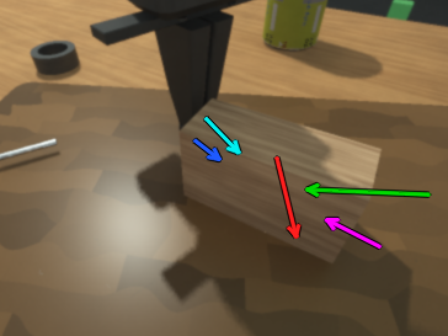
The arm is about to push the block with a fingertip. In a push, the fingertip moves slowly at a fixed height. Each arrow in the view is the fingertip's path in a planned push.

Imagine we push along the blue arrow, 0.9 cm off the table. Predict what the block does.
It slides along with almost no turn.
